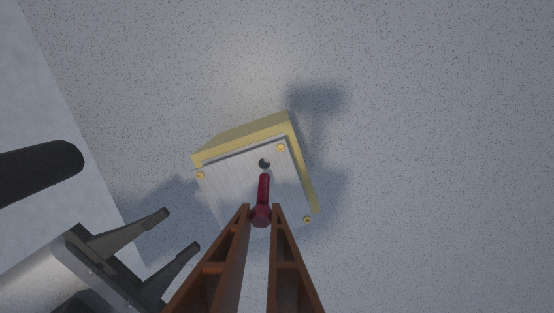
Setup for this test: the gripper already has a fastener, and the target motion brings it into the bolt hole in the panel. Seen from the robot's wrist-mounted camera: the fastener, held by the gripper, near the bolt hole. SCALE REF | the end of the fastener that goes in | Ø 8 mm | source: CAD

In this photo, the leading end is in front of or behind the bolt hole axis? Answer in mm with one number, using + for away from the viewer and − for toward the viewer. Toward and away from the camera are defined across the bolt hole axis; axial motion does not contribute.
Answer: +5.6

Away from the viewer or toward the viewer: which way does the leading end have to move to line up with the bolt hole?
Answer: Toward

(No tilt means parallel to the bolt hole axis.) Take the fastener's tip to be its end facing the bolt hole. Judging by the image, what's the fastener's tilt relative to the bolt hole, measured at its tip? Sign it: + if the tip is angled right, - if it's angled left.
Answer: -3°

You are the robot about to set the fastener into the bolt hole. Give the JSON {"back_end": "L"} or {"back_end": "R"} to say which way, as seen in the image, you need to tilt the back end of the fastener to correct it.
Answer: {"back_end": "L"}

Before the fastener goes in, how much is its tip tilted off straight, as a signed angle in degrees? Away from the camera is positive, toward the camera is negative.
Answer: -18°

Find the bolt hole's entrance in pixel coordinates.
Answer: [264, 163]

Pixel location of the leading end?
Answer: [264, 176]

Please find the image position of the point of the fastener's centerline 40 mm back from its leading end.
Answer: [260, 221]

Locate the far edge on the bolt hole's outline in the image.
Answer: [263, 169]

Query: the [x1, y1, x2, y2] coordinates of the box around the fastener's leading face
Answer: [259, 172, 269, 180]

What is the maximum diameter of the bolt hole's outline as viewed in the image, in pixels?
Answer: 12 px

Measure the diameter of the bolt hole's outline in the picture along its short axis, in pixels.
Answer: 11 px

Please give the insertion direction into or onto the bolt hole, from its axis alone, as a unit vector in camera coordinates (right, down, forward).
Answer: [0.01, -0.30, 0.95]

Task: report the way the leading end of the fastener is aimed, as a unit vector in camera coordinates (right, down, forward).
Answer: [0.01, -0.58, 0.82]

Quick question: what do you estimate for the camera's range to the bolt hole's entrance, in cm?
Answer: 17.1 cm

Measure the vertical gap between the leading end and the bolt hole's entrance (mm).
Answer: 11.7 mm

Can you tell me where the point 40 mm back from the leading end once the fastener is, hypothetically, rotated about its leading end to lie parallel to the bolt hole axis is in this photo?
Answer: [260, 204]

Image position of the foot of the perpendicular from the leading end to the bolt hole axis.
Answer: [263, 169]

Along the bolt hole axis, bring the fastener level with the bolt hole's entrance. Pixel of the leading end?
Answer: [265, 170]

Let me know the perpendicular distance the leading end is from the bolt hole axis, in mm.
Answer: 5.9 mm
